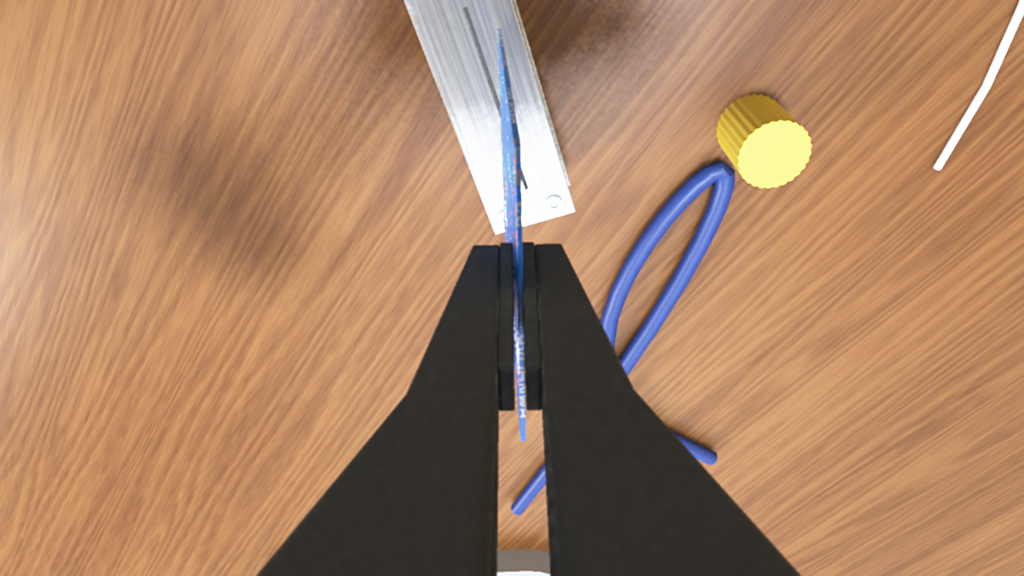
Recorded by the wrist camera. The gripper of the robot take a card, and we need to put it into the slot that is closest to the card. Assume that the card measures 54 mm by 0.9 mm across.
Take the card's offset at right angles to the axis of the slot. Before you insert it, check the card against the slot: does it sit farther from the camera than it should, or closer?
Farther
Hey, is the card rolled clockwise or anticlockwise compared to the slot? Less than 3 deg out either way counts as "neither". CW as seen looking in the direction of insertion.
Clockwise
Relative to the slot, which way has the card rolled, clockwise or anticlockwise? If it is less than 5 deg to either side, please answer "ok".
Clockwise
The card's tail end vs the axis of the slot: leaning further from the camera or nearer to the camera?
Nearer
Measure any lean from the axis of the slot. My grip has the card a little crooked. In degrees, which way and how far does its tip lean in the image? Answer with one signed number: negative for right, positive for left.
2.2°
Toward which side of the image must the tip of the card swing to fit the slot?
Right
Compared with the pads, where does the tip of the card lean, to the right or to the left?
Left
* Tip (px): (502, 135)
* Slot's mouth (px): (498, 105)
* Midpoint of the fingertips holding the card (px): (517, 260)
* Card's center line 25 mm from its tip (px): (506, 169)
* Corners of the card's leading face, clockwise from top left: (497, 34), (501, 34), (506, 221), (503, 221)
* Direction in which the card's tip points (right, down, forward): [-0.04, -0.52, 0.85]
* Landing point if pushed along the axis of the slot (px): (503, 119)
